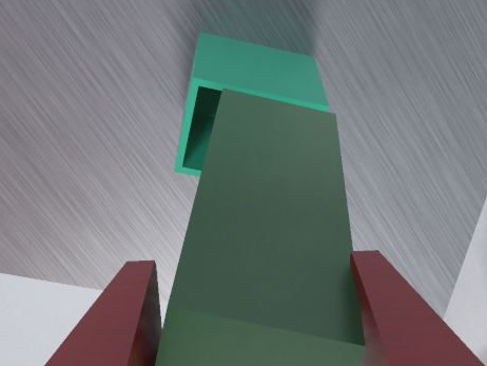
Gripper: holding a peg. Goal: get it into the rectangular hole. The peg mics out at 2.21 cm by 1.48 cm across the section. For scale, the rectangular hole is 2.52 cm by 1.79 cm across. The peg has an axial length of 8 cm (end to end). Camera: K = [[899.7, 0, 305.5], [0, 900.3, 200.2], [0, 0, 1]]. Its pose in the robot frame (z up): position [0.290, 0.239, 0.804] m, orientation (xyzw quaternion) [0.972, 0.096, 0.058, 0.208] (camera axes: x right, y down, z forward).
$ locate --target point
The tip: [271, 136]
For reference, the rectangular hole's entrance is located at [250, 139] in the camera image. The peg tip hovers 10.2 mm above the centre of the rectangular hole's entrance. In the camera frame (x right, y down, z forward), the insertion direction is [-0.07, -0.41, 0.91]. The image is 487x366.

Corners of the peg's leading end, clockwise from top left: [222, 87], [335, 113], [317, 183], [207, 158]
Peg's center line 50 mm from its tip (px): [262, 256]
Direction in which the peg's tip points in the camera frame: [-0.01, -0.41, 0.91]
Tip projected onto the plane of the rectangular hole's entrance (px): [269, 119]
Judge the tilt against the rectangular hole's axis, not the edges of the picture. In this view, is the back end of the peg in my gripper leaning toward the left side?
Yes
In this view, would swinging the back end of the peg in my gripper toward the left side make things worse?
Yes
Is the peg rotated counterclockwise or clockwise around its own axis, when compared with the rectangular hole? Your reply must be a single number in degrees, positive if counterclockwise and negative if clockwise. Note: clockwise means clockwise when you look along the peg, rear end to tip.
0
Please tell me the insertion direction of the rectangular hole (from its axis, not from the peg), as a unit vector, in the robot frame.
[0.00, 0.00, -1.00]
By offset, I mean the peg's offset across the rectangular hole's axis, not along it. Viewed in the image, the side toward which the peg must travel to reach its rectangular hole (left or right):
Left
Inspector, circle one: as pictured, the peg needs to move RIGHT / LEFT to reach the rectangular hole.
Left
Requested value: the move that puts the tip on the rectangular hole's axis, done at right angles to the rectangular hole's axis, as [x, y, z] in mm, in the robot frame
[-2.9, -5.1, 0.0]
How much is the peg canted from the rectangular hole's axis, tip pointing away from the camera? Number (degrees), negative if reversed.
1
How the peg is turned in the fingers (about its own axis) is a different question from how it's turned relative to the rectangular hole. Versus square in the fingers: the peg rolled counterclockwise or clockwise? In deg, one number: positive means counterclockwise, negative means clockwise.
-14
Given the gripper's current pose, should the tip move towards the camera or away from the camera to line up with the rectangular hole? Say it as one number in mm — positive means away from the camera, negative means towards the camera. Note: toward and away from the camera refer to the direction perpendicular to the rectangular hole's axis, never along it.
4.2
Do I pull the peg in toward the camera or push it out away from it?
Push it out away from the camera, 4.2 mm.
